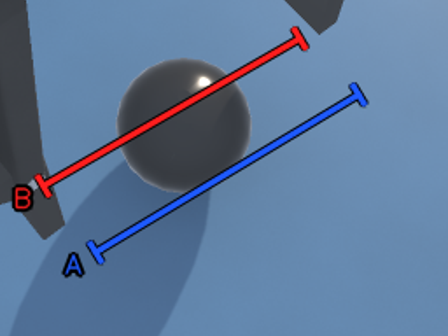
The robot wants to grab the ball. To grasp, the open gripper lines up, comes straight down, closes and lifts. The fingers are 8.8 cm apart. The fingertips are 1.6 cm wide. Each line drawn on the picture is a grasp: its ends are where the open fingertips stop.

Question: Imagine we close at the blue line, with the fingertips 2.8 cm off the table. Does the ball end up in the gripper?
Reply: No
